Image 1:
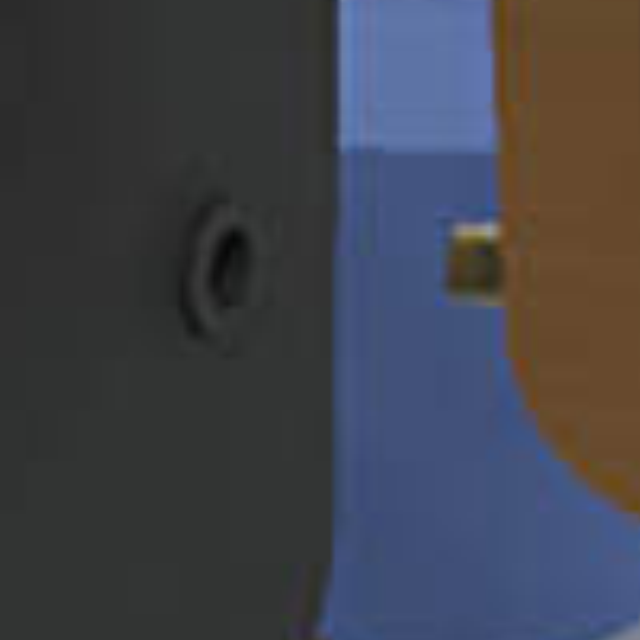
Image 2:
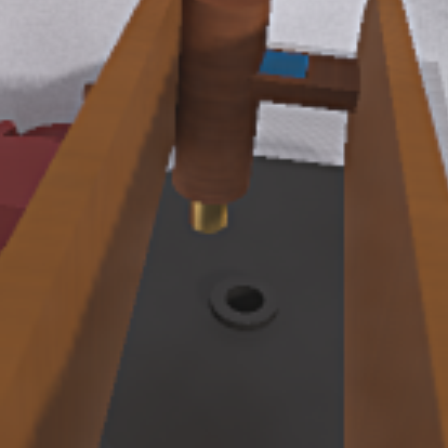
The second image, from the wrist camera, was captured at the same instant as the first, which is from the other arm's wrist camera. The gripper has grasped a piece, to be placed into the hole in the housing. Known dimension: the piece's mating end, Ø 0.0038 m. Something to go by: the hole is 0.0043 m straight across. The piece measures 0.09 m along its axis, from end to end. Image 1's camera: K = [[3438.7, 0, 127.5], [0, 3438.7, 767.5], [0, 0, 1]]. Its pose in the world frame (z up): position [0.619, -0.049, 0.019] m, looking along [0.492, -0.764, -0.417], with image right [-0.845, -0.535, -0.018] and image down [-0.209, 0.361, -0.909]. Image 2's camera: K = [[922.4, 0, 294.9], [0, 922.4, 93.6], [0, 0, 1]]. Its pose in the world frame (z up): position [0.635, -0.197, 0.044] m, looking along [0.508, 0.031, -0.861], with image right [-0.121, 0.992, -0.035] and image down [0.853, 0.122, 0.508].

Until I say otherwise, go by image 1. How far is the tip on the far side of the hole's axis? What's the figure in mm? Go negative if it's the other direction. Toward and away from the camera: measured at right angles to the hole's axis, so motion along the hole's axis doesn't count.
4.4
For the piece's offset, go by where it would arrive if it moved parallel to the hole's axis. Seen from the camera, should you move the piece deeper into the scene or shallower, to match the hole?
Shallower
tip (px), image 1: x=460, y=263
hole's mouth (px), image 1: x=230, y=268
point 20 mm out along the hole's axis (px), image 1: x=586, y=325
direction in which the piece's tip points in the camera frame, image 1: [-0.84, -0.16, 0.52]
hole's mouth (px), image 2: x=244, y=299
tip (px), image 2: x=207, y=221
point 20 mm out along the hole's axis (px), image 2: x=263, y=149
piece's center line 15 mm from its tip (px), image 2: x=218, y=102
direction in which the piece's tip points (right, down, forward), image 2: [-0.12, 0.82, 0.56]
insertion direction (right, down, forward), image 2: [-0.12, 0.85, 0.51]
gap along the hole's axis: 10.7 mm
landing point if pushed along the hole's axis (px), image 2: x=200, y=297
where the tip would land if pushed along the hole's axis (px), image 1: x=277, y=235
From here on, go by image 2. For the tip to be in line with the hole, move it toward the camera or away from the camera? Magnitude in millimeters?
away, 0.4 mm
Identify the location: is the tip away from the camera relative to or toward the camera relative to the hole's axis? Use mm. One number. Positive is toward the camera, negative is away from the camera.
0.4
